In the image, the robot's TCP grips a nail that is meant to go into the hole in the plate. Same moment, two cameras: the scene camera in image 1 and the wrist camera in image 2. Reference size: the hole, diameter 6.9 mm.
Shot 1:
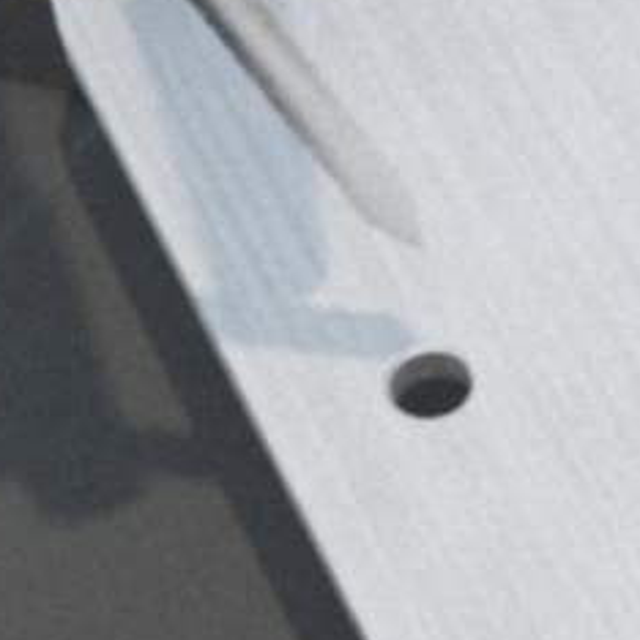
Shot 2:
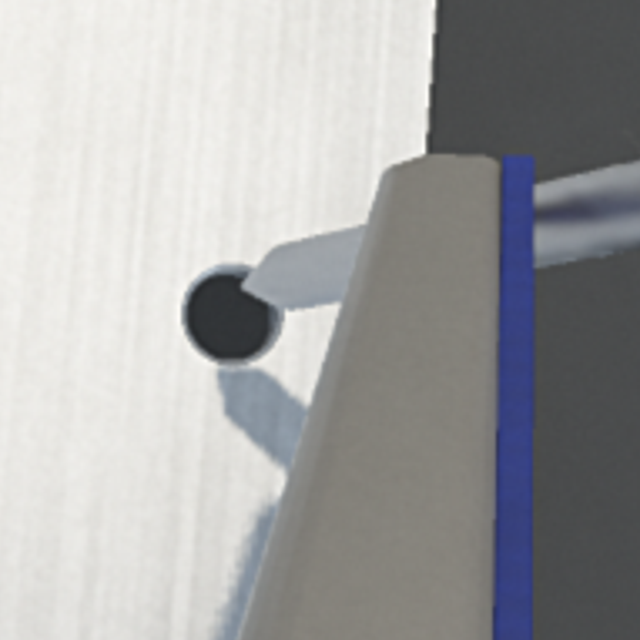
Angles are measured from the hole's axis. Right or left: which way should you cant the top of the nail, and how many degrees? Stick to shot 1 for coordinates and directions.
Right, 16 degrees

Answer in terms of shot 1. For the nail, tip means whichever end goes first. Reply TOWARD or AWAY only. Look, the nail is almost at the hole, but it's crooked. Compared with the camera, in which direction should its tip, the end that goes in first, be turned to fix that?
TOWARD

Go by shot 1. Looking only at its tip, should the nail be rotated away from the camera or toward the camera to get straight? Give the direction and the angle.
Toward the camera, 4°
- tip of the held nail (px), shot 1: (421, 246)
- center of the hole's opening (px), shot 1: (430, 381)
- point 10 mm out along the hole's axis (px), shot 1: (415, 305)
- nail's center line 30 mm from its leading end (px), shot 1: (261, 43)
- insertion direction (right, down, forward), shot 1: [0.05, 0.67, 0.74]
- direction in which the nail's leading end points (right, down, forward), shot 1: [0.31, 0.53, 0.79]
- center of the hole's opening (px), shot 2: (232, 314)
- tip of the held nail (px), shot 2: (246, 285)
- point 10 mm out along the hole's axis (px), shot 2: (252, 298)
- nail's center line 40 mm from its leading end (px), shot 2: (557, 221)
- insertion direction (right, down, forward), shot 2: [-0.22, 0.17, 0.96]
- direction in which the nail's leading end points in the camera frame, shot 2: [-0.50, 0.13, 0.86]
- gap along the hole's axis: 17 mm
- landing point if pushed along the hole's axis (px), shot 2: (214, 312)
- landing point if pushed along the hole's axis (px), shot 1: (446, 375)
